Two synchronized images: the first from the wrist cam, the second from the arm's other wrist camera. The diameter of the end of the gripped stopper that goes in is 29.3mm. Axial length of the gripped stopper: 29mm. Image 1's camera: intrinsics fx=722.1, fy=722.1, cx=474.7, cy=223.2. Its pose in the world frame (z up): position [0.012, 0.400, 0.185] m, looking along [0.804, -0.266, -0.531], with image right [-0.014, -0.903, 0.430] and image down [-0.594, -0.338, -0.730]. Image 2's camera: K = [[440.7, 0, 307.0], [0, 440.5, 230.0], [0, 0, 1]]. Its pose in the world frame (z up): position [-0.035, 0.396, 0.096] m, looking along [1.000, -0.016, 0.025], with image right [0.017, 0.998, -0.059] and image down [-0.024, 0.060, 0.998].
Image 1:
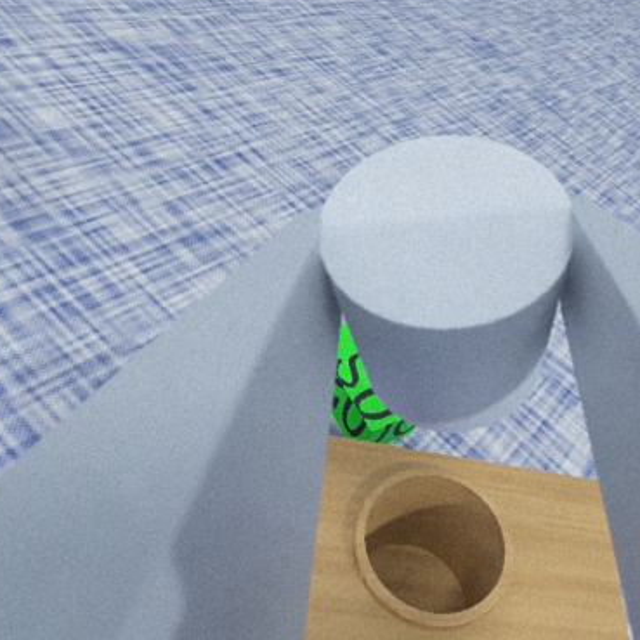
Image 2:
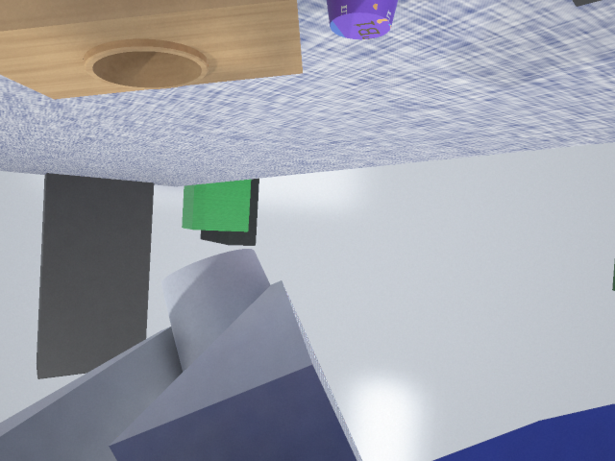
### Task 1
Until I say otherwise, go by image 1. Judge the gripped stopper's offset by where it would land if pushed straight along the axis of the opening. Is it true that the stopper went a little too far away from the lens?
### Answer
No
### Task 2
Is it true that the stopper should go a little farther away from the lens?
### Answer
Yes
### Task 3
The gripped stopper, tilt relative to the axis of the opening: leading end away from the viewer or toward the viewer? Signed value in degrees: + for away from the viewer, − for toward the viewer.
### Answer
17
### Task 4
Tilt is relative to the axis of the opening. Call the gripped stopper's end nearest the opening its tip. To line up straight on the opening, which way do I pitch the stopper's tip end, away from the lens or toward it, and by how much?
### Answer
Toward the lens, 17°
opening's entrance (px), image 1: (436,539)
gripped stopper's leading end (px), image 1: (453,348)
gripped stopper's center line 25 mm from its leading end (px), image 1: (448,242)
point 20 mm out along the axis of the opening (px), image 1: (463,483)
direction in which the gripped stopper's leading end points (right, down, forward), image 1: [0.00, 0.66, 0.75]
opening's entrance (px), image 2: (149,71)
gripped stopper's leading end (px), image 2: (209,267)
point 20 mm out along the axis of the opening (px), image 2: (156,140)
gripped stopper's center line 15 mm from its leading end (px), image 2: (227,318)
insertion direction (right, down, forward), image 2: [-0.10, -0.99, -0.02]
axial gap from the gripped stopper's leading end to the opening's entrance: 57.7 mm
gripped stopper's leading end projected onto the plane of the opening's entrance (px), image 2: (188,62)
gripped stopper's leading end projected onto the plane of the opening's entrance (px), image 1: (375,546)
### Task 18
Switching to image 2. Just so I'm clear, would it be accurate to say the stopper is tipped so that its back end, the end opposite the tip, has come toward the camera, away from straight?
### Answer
Yes
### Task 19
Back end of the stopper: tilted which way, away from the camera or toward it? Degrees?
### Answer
Toward the camera, 17°
